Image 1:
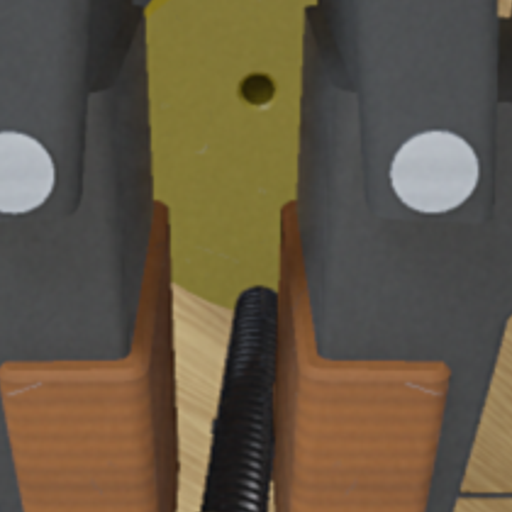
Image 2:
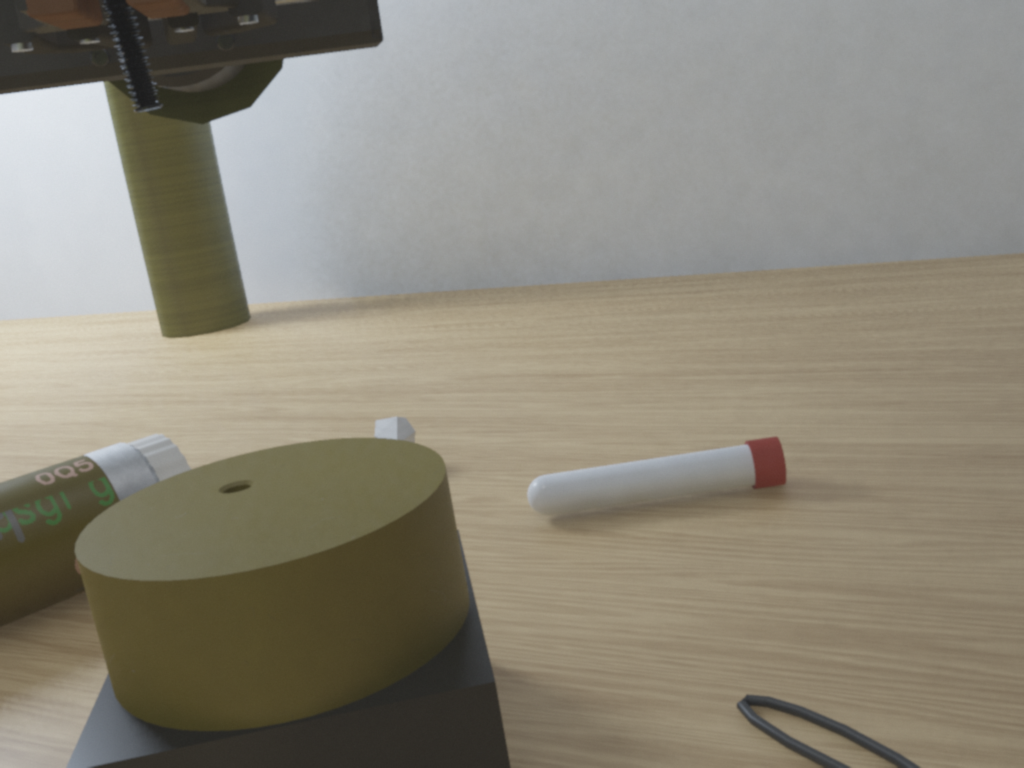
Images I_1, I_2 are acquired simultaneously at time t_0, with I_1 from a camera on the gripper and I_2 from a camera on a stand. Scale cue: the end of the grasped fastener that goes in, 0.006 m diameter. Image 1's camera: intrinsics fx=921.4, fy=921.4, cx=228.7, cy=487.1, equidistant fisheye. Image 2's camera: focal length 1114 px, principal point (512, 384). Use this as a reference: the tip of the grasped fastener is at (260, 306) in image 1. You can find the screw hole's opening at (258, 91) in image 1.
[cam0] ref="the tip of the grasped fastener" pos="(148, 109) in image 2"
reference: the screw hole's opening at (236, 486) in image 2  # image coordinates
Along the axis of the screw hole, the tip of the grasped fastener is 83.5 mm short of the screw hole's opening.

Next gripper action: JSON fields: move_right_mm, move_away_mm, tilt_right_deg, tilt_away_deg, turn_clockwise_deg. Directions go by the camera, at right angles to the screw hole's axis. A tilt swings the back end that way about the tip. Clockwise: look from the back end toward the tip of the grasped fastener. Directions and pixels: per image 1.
{"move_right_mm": 0.0, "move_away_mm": -0.1, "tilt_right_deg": 4, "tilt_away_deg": 0, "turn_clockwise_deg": 0}

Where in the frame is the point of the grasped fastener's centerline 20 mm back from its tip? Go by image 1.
(247, 409)

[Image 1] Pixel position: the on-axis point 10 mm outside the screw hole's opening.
(258, 106)

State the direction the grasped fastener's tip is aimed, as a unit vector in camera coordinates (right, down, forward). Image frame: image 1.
[0.09, -0.66, 0.75]

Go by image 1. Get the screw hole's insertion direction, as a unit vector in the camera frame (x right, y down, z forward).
[0.02, -0.66, 0.75]

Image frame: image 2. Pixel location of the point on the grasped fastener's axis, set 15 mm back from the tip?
(126, 35)

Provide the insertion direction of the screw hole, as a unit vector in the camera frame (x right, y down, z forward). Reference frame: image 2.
[0.15, 0.96, 0.25]

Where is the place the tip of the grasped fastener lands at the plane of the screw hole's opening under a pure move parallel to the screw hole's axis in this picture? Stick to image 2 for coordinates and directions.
(236, 486)

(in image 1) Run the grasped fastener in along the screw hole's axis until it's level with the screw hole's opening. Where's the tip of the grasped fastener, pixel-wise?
(258, 91)
